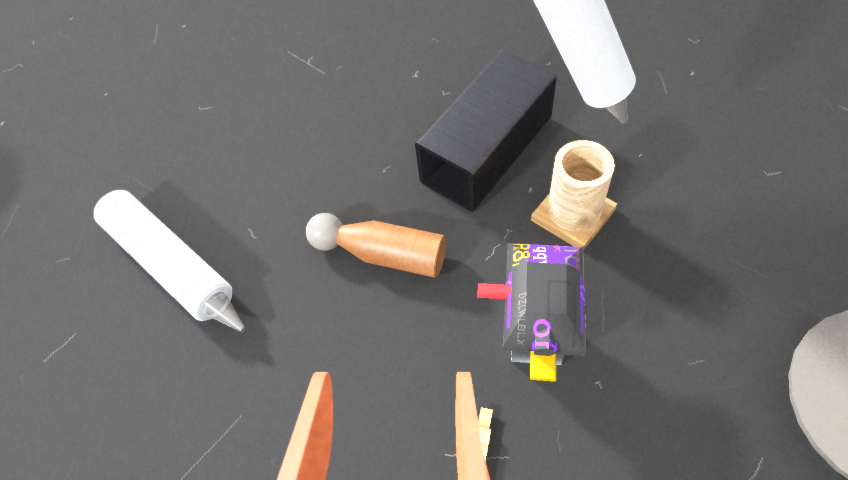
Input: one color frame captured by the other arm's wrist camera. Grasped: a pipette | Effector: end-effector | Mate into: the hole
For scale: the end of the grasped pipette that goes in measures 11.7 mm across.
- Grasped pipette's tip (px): (624, 121)
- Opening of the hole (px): (584, 163)
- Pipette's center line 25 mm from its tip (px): (603, 75)
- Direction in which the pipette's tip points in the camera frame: [0.50, 0.52, 0.70]

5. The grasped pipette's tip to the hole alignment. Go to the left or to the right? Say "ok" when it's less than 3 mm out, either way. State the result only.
Left

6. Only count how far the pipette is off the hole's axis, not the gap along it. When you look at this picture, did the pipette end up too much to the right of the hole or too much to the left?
right

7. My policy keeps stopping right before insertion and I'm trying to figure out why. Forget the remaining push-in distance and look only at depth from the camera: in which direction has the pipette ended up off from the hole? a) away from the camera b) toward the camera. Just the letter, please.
a

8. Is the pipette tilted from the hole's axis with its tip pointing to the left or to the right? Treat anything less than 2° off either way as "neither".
Right

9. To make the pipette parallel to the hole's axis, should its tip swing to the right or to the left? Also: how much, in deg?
26° left
